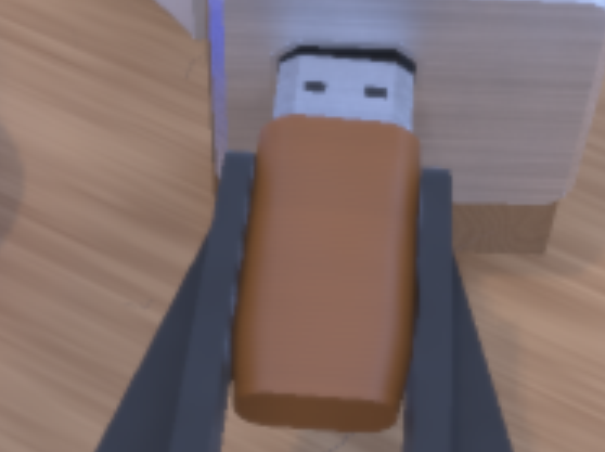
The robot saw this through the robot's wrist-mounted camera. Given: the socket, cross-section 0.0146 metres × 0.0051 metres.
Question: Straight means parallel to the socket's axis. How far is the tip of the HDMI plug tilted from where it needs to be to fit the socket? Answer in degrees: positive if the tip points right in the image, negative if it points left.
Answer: +3°

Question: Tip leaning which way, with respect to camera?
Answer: Toward the camera.
